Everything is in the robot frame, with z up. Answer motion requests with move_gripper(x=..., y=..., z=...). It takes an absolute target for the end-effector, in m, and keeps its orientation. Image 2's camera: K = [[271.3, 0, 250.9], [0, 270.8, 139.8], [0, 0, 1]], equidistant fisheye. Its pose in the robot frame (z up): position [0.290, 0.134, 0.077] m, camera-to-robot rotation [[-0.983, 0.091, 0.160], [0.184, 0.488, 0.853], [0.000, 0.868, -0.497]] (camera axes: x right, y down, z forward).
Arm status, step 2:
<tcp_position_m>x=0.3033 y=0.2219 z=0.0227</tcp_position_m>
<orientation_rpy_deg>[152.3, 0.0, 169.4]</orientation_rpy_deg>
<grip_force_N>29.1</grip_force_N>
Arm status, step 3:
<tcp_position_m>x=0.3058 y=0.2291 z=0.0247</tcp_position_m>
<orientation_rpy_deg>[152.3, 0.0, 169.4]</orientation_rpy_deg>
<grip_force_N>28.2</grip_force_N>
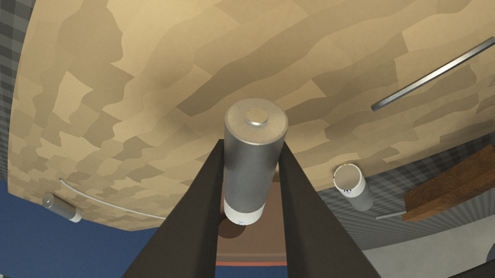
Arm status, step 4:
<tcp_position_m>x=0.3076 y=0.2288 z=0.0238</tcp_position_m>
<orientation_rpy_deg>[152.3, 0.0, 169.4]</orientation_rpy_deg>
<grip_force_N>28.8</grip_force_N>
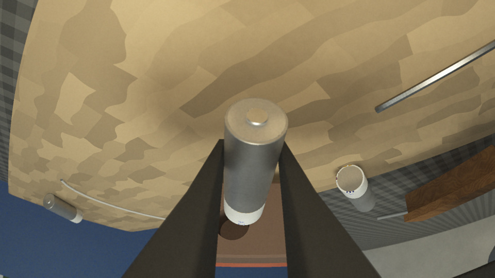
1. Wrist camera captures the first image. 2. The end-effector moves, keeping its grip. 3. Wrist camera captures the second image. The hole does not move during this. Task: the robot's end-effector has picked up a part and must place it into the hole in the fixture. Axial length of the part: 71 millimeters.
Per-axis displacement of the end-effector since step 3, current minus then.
x=0.0018 y=-0.0003 z=-0.0009

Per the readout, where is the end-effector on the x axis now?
0.3076

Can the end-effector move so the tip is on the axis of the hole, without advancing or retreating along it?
move_gripper(x=0.3158, y=0.2273, z=0.0255)

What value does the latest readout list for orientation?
[152.3, 0.0, 169.4]
